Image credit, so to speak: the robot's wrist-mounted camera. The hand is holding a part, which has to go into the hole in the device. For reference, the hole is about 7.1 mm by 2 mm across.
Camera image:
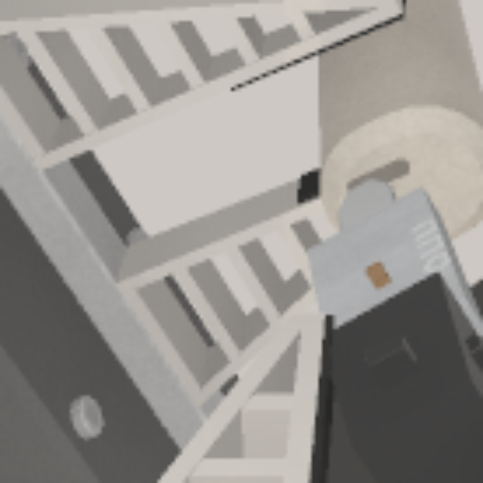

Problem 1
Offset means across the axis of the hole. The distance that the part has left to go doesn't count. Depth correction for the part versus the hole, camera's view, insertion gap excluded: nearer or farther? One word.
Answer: nearer
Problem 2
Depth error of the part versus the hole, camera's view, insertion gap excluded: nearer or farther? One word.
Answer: farther
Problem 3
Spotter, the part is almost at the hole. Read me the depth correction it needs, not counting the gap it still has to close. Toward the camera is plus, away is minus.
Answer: +0.8 mm
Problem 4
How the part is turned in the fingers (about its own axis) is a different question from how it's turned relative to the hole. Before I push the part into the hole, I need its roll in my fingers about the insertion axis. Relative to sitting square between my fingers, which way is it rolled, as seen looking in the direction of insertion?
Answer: Counterclockwise
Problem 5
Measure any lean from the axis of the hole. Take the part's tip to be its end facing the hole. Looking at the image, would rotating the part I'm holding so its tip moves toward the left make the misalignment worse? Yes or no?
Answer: Yes
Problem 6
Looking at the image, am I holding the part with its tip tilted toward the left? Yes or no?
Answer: Yes
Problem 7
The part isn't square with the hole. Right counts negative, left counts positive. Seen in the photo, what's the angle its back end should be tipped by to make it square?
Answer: 6°
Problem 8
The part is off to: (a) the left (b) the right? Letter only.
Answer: a
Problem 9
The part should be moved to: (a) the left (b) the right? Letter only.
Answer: b
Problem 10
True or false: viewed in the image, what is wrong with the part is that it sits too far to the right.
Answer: False
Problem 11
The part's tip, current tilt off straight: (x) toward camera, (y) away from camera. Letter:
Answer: y
